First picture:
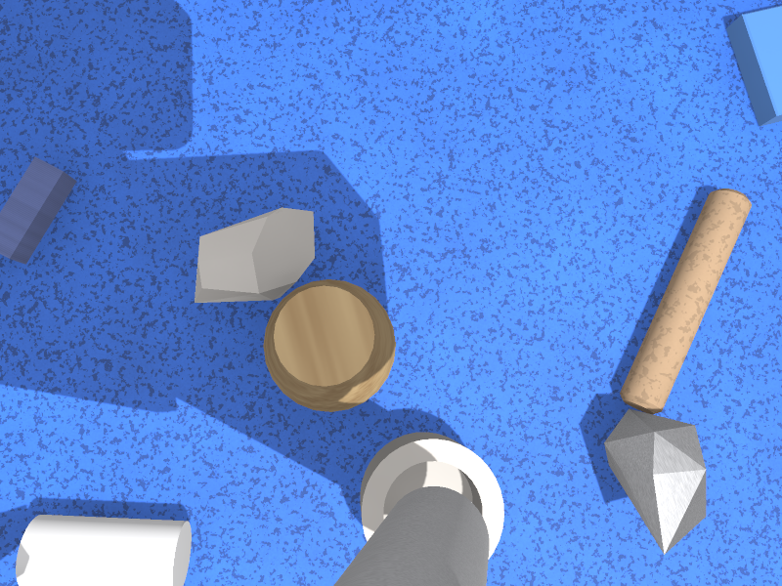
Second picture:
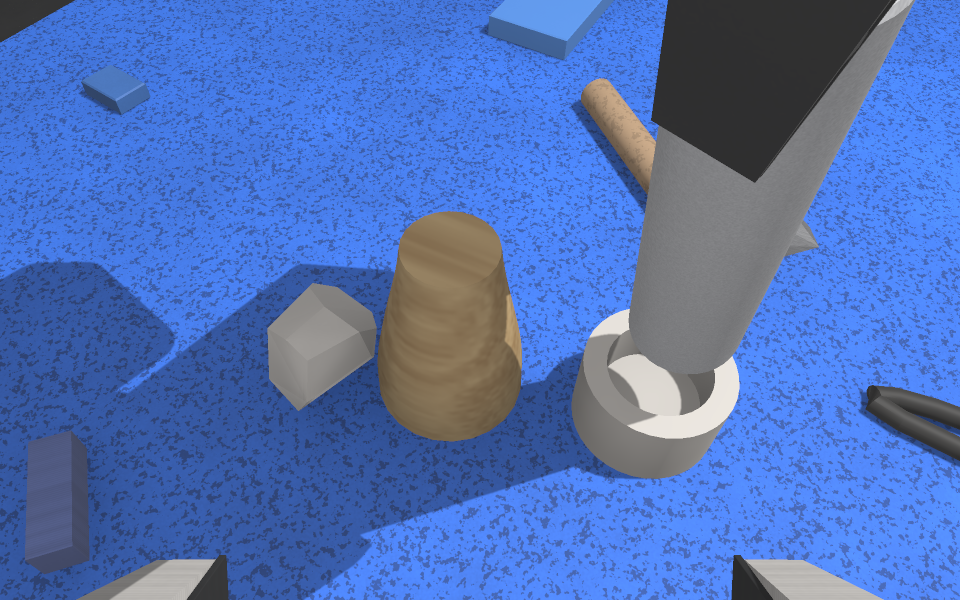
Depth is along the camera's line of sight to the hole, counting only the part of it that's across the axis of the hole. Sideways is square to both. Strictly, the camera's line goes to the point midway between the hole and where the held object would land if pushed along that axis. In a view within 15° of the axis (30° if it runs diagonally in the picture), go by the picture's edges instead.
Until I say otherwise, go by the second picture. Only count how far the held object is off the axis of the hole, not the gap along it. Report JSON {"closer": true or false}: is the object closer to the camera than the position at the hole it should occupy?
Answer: {"closer": true}

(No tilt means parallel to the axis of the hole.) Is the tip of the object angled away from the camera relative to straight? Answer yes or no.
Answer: yes

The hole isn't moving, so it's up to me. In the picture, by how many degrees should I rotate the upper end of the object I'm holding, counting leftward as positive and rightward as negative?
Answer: -3°
